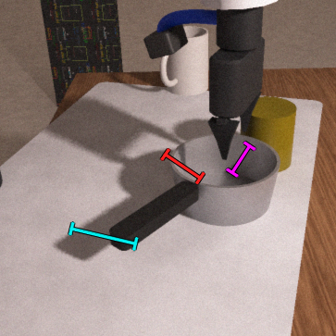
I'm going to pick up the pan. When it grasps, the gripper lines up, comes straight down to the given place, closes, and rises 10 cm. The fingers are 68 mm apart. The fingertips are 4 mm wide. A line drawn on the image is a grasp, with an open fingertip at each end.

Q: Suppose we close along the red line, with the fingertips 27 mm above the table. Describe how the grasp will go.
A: It swings in the fingers, since they grip too far from its center of mass.
